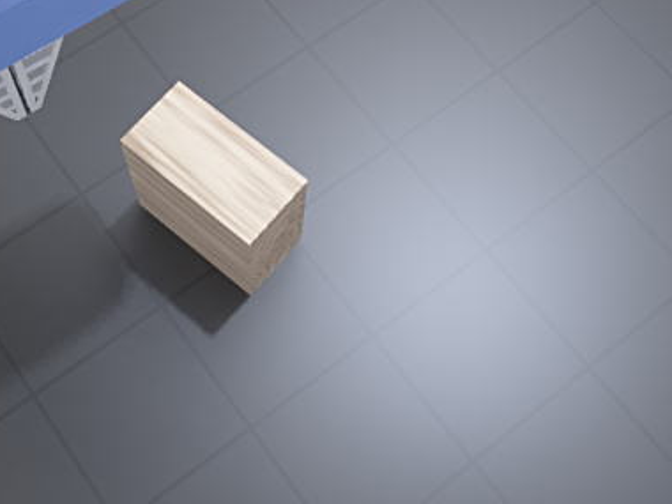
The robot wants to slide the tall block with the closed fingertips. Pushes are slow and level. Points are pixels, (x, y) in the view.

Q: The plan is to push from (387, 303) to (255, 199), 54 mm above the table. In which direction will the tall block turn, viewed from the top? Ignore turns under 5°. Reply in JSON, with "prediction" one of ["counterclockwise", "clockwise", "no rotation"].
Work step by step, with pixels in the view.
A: In the view, it goes mostly left.
The center of mass is at (216, 193). Projected to the push's height, it's at (213, 166).
The push's line passes through the center of mass.
Pushing left, through the center of mass, slides it with almost no turn.
Answer: {"prediction": "no rotation"}
